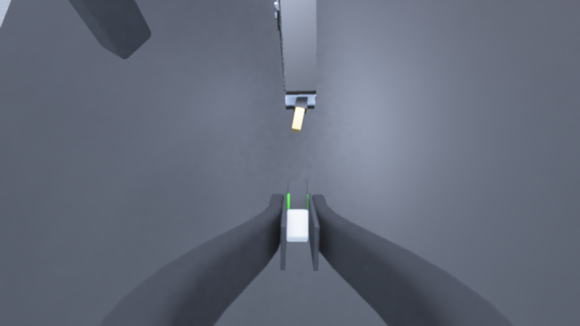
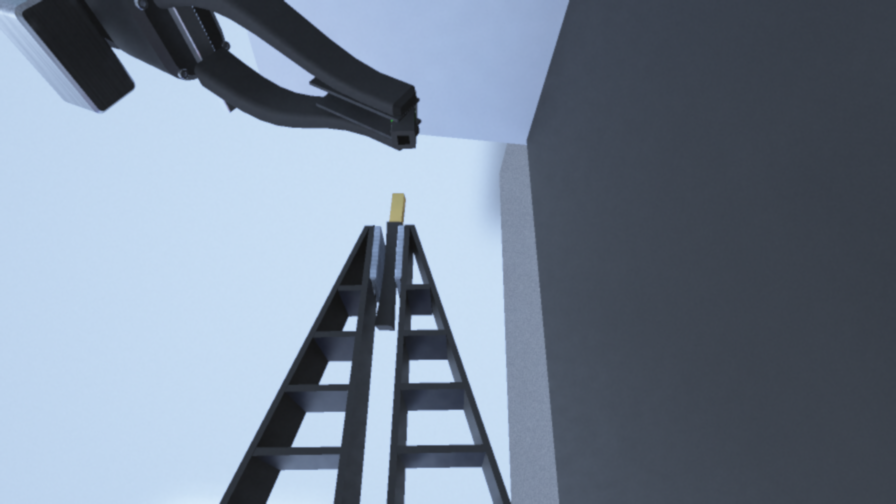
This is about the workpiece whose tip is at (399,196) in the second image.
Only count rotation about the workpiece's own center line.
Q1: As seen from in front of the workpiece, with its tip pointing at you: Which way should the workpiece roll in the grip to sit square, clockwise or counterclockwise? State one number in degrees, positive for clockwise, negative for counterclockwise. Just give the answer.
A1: -3
